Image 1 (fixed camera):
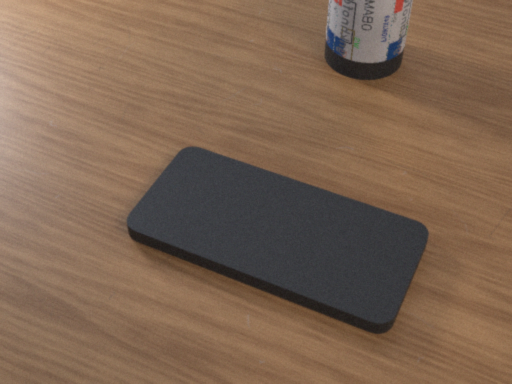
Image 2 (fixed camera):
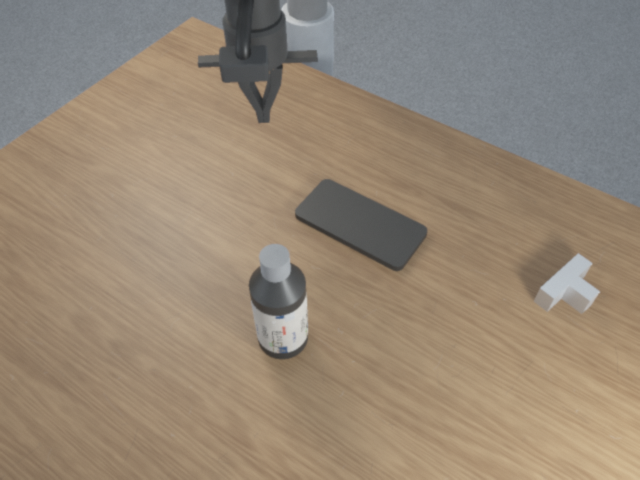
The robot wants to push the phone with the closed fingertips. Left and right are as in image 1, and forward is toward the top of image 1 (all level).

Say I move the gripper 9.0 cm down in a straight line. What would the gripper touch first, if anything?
Nothing
